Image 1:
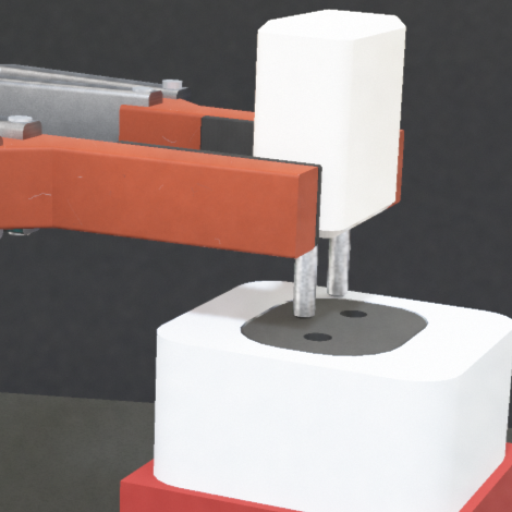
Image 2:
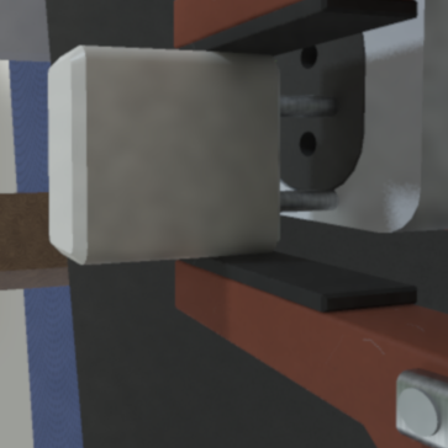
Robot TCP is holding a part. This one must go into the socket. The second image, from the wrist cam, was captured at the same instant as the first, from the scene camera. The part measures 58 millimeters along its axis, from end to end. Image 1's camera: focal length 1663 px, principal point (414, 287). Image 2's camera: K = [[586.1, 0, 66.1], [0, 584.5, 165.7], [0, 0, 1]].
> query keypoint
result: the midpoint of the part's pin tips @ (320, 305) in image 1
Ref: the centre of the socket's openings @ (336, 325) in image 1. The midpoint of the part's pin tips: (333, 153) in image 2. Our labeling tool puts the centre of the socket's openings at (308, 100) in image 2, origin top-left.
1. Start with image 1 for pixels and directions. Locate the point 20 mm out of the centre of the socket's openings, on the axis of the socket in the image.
(341, 225)
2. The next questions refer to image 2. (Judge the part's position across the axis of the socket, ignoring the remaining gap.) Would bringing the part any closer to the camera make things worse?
Yes
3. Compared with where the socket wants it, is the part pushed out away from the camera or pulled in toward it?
Pulled in
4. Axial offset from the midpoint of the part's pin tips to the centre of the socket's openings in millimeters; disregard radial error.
0.2 mm
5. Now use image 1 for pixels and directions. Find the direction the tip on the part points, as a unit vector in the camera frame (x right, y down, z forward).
[-0.06, 0.97, 0.25]
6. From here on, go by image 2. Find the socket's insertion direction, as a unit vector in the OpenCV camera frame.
[0.96, -0.01, 0.28]
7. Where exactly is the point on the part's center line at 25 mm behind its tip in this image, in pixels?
(224, 154)
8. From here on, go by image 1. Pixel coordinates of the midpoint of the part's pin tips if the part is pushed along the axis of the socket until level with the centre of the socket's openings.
(320, 306)
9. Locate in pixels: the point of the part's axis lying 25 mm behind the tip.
(326, 184)
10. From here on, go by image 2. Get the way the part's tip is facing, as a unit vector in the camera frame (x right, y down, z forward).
[0.96, -0.01, 0.28]
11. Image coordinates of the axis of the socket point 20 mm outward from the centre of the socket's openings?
(226, 98)
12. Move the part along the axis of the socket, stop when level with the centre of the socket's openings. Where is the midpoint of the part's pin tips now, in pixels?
(333, 153)
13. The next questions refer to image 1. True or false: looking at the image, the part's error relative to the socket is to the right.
False
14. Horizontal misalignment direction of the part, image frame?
left
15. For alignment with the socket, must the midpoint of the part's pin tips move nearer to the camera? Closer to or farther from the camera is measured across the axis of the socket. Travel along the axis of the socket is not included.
Yes
